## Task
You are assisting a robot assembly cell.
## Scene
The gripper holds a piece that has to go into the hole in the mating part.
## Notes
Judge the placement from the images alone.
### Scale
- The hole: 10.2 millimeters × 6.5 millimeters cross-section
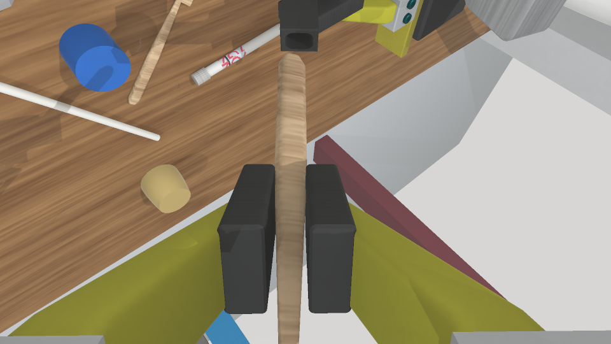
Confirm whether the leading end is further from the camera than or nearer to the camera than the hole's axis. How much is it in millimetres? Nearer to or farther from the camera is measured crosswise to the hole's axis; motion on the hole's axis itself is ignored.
0 mm
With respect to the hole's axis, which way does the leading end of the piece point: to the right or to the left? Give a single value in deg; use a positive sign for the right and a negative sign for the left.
0
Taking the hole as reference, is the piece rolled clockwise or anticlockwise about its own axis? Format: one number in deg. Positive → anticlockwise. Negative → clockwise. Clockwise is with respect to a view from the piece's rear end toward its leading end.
-16
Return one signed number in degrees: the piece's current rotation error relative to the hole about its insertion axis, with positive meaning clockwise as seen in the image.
16
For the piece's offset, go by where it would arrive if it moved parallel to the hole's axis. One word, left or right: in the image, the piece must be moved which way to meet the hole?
right
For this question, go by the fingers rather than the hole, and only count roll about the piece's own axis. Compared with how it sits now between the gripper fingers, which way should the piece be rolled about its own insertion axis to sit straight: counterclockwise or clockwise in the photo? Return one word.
counterclockwise
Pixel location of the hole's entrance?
[299, 41]
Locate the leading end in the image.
[292, 57]
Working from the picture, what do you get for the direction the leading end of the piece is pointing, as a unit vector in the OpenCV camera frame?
[-0.01, -0.84, 0.54]
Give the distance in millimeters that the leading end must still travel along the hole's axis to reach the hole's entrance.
9 mm
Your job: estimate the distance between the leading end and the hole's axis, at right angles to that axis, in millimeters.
2 mm
